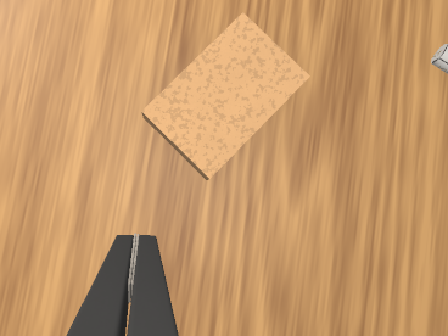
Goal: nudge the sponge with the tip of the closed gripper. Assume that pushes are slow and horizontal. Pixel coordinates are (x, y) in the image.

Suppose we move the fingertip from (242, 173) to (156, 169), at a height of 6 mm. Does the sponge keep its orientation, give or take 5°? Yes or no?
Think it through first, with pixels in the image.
In the image, it goes mostly left.
The center of mass is at (224, 97).
The push's line passes below the center of mass.
Pushing left, below the center of mass, turns it clockwise.
Answer: No
